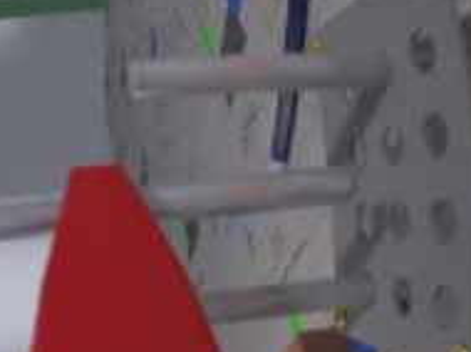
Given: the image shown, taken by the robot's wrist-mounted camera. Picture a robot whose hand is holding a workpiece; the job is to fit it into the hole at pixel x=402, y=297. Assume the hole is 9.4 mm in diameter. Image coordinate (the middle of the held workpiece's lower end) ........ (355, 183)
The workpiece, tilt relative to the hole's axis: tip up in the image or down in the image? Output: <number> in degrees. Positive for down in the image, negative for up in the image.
-1.0
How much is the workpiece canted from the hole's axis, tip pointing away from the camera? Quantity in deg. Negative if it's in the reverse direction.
-1.2
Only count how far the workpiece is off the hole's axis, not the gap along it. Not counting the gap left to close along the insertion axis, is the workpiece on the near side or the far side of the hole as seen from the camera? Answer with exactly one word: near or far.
near
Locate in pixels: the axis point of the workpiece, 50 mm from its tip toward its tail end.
(128, 206)
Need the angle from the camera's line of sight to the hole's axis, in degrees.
57.7°
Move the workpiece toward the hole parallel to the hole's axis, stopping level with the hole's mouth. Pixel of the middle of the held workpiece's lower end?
(404, 179)
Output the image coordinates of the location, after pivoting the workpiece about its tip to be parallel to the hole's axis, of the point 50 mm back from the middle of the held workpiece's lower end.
(128, 202)
